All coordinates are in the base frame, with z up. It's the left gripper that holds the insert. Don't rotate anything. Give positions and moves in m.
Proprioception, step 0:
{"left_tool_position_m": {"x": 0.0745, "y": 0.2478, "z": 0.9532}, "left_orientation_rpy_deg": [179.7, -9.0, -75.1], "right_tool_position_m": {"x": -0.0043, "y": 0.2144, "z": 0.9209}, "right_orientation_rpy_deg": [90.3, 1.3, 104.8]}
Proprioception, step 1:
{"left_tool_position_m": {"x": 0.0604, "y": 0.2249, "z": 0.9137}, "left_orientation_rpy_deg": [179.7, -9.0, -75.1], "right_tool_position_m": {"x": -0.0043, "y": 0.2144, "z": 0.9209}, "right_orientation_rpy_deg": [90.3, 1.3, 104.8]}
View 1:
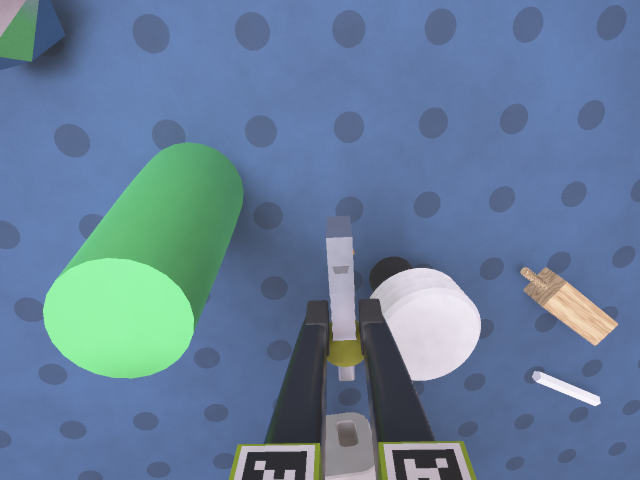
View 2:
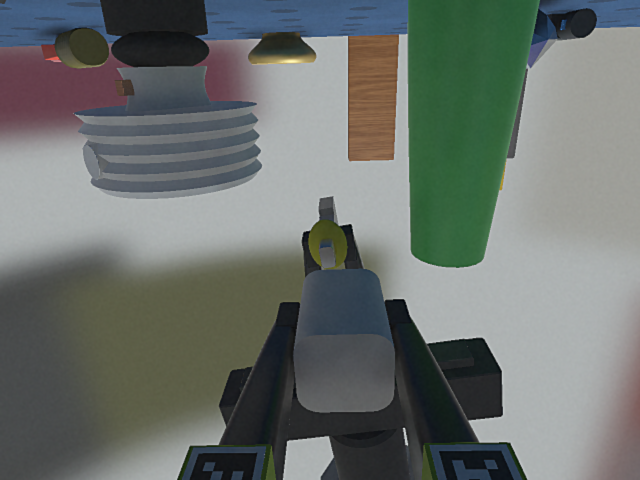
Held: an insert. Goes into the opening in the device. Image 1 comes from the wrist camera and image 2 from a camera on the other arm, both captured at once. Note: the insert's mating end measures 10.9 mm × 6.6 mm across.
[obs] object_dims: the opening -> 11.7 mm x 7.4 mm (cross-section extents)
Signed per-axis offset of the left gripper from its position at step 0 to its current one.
{"x": -0.0141, "y": -0.0229, "z": -0.0395}
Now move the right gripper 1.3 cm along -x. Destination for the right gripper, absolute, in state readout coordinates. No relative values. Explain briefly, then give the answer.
Now at {"x": -0.0043, "y": 0.2144, "z": 0.9209}
Move by {"x": -0.0130, "y": 0.0000, "z": 0.0000}
x: -0.0043 - 0.0130 = -0.0173
y: 0.2144 + 0.0000 = 0.2144
z: 0.9209 + 0.0000 = 0.9209
Answer: {"x": -0.0173, "y": 0.2144, "z": 0.9209}
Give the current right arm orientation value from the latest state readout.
[90.3, 1.3, 104.8]
